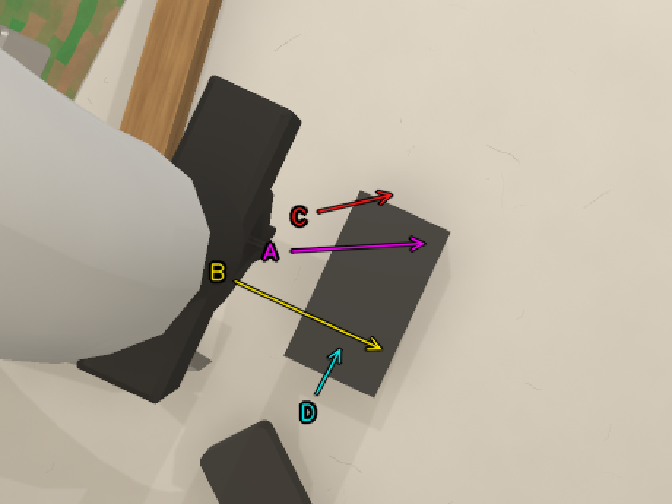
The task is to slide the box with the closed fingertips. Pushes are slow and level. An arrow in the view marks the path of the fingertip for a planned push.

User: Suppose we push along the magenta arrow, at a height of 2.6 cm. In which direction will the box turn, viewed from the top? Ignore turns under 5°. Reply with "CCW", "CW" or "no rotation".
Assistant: CW
